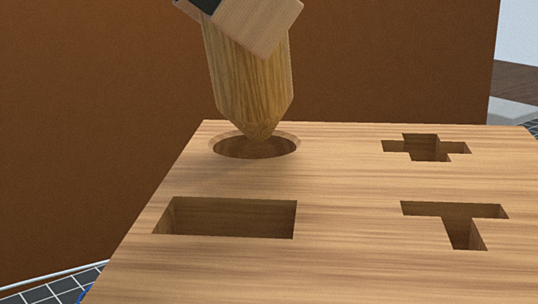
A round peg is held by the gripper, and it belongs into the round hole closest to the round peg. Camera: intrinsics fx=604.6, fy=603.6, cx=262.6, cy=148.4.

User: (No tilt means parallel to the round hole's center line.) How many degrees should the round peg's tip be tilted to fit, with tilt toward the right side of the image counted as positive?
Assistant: -5°

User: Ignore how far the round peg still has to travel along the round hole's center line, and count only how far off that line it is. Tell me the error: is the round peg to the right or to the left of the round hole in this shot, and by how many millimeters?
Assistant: To the right, 2.0 millimeters

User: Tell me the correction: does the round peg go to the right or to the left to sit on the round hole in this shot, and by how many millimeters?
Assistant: To the left, 2.0 millimeters

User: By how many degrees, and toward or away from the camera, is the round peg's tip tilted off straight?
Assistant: 20 degrees, away from the camera.
